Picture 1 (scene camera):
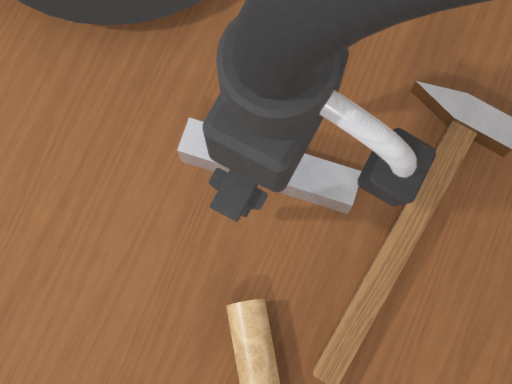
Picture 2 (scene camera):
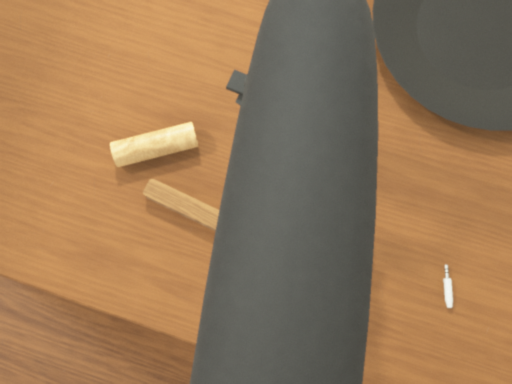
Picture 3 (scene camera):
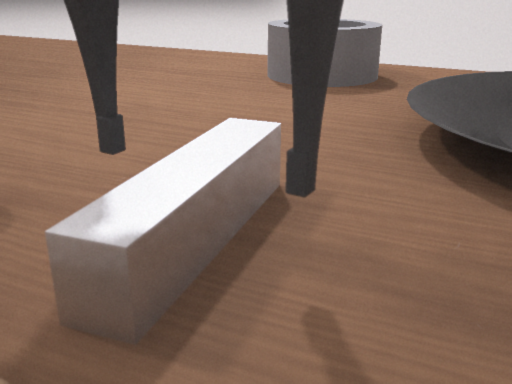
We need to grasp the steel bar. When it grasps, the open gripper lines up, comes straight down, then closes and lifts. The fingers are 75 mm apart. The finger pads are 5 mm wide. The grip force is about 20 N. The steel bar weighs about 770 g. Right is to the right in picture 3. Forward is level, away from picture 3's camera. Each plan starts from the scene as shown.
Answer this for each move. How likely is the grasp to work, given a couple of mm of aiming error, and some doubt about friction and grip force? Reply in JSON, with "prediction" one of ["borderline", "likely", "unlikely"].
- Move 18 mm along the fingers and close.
{"prediction": "likely"}
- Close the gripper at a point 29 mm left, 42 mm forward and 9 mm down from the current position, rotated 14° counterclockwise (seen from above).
{"prediction": "unlikely"}
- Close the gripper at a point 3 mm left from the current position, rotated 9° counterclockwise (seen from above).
{"prediction": "borderline"}
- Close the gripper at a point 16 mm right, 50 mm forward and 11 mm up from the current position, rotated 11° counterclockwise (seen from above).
{"prediction": "unlikely"}
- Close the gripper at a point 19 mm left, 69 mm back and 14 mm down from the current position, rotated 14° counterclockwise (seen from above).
{"prediction": "unlikely"}
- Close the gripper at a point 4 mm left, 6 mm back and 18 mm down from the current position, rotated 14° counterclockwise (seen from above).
{"prediction": "likely"}
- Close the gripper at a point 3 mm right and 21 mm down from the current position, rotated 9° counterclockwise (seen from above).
{"prediction": "likely"}
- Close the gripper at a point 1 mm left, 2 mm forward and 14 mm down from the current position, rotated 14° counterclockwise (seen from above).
{"prediction": "likely"}
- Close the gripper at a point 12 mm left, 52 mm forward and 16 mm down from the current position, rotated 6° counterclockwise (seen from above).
{"prediction": "unlikely"}
